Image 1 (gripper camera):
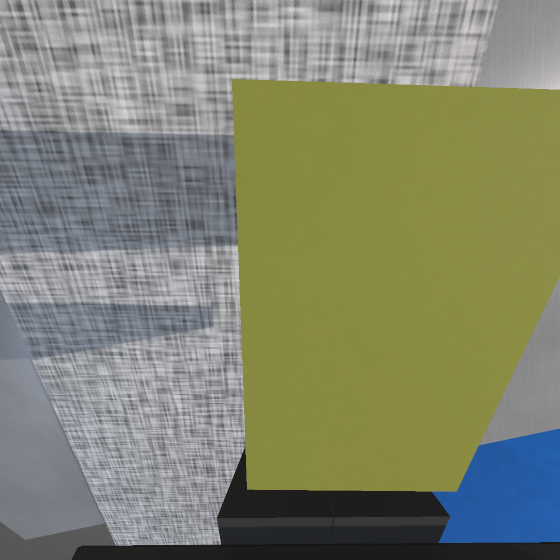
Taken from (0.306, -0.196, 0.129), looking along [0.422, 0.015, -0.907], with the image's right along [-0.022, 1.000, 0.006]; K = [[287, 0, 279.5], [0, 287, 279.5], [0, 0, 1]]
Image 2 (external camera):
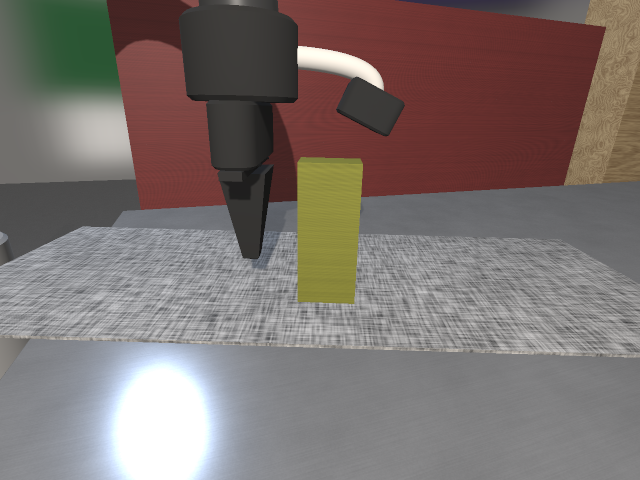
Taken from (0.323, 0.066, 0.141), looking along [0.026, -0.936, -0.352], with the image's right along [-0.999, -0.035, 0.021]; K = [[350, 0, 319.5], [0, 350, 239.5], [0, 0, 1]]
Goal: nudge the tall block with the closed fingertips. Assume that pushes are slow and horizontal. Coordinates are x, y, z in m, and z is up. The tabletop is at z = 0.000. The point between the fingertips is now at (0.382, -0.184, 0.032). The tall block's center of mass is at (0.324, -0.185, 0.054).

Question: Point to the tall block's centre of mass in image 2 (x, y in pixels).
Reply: (328, 232)

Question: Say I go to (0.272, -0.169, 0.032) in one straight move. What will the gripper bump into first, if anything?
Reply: The tall block
